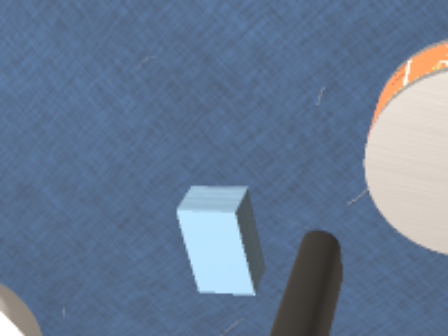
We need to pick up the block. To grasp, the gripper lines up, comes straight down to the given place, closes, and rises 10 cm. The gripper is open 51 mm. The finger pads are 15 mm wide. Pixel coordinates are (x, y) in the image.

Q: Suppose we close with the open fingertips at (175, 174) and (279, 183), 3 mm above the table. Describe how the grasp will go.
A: A finger catches its edge, and pushes it aside.
